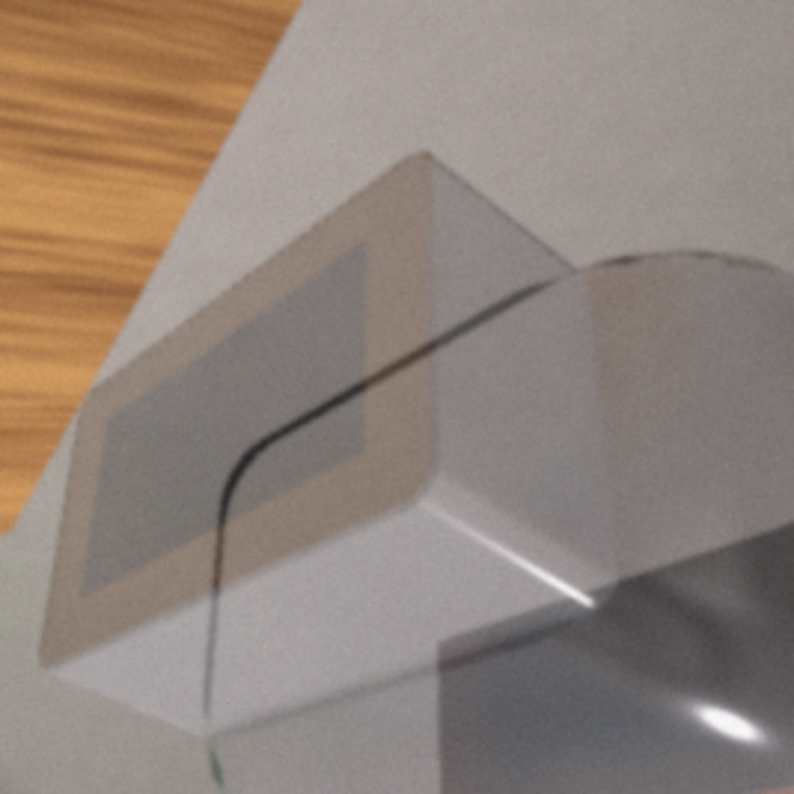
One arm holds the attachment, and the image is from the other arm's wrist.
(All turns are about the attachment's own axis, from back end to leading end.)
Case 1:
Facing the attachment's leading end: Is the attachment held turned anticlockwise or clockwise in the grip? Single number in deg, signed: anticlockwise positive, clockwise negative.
-19
